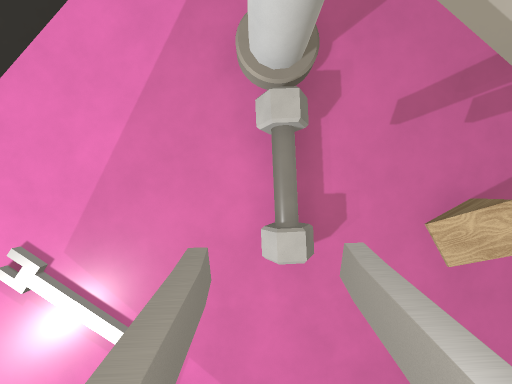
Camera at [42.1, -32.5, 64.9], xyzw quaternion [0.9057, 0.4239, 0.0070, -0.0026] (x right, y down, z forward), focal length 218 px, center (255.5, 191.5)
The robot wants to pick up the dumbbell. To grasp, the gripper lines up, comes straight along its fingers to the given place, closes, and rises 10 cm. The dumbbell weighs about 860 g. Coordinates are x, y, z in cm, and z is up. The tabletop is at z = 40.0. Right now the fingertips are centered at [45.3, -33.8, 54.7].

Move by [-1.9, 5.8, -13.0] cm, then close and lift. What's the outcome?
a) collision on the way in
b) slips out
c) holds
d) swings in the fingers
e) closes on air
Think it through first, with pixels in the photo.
Open fingertips: [264, 174] and [322, 173]
Their height above the table: 1.7 cm
Way in: clear.
The fingers overlap it by 2.3 cm from their tips.
Width at the pads: 2.3 cm
Once gripped, the pads press on it head-on.
Weight: about 860 g
Center of mass: [284, 176]
The pads can hold that.
Answer: c
